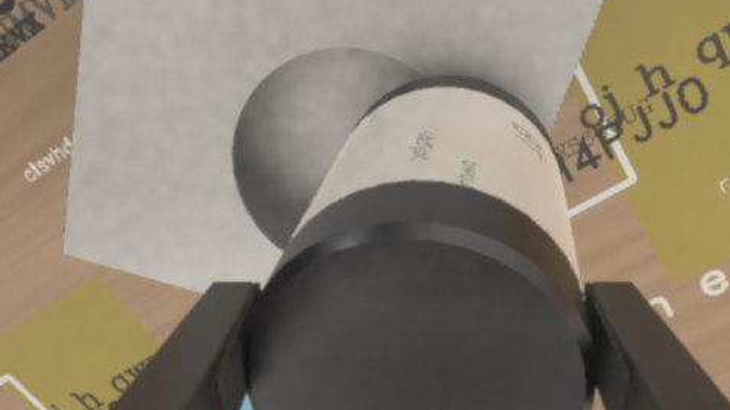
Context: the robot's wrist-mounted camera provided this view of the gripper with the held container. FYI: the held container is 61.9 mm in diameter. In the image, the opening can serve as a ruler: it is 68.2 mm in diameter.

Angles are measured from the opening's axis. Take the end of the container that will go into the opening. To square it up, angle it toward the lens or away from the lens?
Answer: Away from the lens
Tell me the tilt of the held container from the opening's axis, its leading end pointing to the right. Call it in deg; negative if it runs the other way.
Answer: 3
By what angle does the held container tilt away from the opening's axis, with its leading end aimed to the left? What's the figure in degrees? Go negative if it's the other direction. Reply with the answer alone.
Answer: -3
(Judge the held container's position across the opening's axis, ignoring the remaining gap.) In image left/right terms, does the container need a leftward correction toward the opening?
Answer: Yes
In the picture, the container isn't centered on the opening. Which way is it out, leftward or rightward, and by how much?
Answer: Rightward, 28.6 mm
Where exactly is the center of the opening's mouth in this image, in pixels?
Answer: (350, 170)
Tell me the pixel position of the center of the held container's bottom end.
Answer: (449, 184)
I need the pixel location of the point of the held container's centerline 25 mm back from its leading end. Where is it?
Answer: (443, 219)
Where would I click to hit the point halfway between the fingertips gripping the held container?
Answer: (422, 309)
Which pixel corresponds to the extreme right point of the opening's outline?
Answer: (465, 193)
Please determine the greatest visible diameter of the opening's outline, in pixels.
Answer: 240
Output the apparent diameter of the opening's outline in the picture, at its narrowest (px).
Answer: 224
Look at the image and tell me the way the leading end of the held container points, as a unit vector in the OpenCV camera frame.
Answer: [0.09, -0.50, 0.86]
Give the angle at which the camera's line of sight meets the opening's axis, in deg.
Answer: 20
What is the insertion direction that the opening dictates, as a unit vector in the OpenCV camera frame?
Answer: [0.04, -0.49, 0.87]
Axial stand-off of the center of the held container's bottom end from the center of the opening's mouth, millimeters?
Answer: 2.8 mm
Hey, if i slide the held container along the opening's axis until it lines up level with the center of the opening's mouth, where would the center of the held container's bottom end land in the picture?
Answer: (449, 180)
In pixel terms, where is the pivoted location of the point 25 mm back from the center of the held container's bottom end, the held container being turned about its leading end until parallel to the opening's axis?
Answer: (448, 217)
